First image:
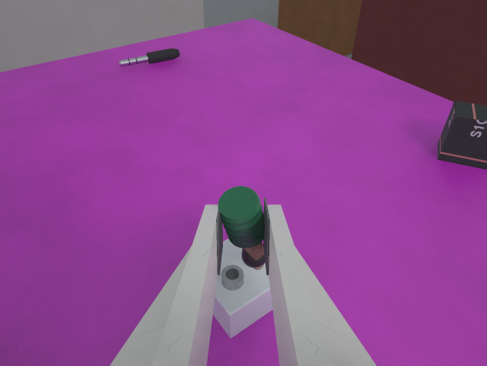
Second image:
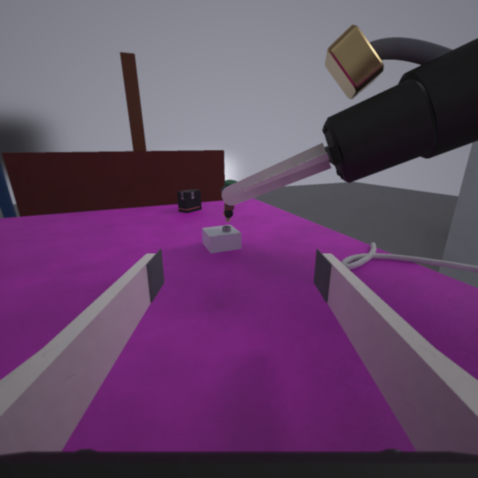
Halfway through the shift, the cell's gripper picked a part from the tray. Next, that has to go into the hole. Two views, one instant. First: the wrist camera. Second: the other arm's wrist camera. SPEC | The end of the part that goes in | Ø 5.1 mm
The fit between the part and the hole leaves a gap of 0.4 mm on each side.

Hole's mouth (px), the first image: (232,274)
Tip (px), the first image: (258,265)
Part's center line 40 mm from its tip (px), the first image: (240,210)
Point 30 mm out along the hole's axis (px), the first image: (231,224)
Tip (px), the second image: (227,221)
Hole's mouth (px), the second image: (226,226)
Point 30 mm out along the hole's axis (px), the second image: (225,198)
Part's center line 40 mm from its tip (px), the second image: (231,186)
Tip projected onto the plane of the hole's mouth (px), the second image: (227,224)
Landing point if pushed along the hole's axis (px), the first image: (258,270)
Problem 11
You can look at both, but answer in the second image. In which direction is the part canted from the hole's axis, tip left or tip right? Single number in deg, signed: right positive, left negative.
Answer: -6
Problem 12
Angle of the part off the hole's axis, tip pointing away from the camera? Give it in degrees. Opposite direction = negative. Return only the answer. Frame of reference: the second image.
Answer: 13
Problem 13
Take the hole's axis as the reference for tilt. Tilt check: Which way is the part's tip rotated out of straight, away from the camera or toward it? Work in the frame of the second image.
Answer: The tip is rotated 13° away from the camera.
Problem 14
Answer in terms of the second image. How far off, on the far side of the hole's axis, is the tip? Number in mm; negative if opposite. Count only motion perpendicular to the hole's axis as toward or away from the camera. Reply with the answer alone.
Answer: 11
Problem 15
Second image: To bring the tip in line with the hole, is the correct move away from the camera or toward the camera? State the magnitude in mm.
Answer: Toward, 11 mm
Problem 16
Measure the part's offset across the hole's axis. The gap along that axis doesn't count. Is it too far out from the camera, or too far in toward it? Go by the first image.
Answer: Too far out from the camera, 2 mm.
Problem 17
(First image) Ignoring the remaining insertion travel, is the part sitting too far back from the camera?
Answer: Yes.
